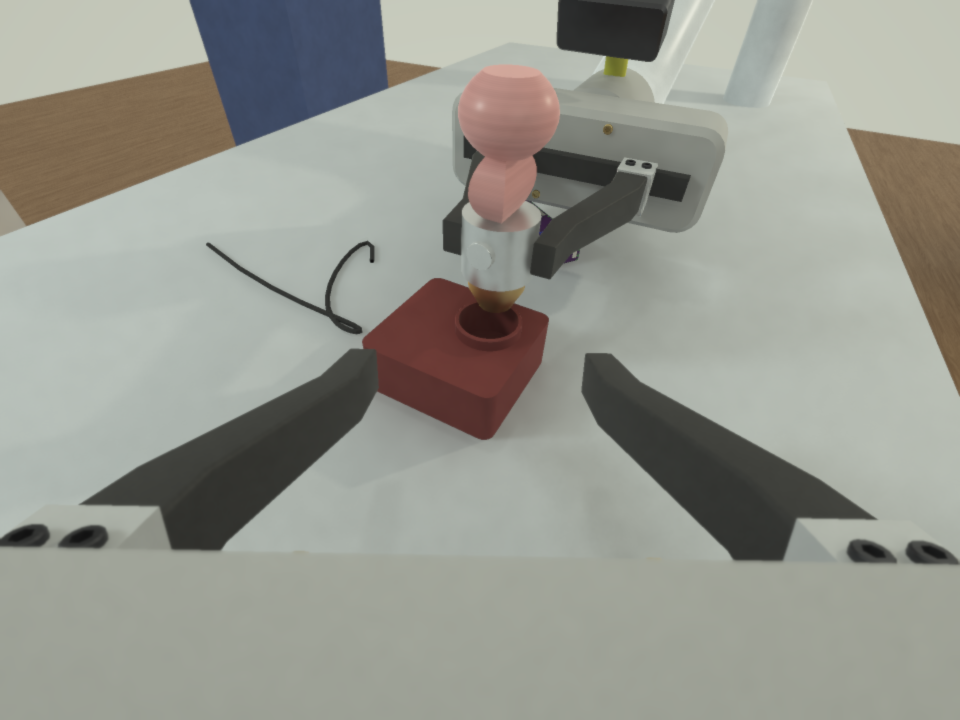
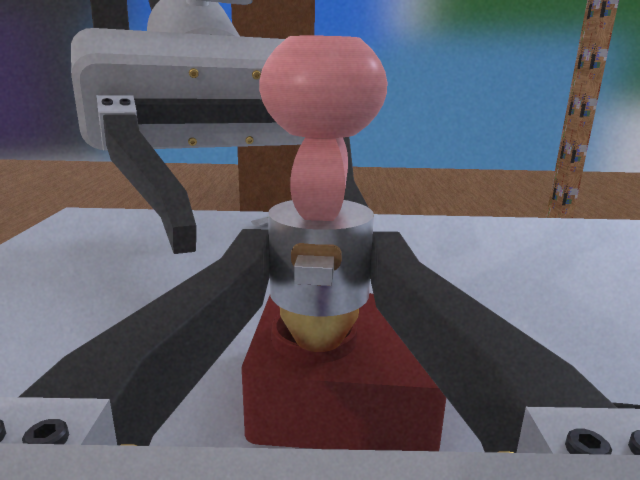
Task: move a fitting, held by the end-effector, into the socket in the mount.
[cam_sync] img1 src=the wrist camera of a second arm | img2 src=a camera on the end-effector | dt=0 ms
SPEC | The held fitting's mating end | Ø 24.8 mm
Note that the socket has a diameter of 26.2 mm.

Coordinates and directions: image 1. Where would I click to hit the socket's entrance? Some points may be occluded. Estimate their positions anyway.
(488, 319)
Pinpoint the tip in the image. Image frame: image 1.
(495, 302)
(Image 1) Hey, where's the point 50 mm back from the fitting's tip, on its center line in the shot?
(502, 194)
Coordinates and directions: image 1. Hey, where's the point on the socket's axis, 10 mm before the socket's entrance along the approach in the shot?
(489, 300)
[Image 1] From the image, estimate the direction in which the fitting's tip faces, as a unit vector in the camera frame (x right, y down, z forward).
[-0.03, 0.72, 0.69]
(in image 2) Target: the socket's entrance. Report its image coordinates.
(314, 324)
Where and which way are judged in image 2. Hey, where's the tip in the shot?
(318, 339)
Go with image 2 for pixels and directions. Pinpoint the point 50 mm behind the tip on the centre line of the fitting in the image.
(321, 188)
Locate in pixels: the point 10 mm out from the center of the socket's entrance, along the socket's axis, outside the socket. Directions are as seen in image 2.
(314, 298)
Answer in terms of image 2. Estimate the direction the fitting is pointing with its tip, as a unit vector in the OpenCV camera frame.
[-0.02, 0.94, 0.35]
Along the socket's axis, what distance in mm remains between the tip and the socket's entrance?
1.1 mm
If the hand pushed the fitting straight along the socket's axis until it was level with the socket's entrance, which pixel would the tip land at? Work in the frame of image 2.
(318, 342)
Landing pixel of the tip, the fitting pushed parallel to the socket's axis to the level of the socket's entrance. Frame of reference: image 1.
(495, 304)
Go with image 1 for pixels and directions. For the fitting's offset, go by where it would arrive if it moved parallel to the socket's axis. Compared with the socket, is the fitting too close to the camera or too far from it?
Too far
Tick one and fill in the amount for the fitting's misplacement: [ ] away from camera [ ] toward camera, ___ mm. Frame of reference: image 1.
Away from camera, 10.7 mm
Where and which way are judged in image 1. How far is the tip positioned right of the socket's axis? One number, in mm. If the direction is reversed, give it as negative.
2.4
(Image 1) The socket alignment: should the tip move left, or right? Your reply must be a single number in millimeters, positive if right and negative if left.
-2.4
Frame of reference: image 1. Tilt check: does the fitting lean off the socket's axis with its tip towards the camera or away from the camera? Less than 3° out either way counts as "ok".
ok
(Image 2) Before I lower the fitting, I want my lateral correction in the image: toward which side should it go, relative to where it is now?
The left.
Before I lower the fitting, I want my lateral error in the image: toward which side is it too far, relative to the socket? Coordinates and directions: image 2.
The right.
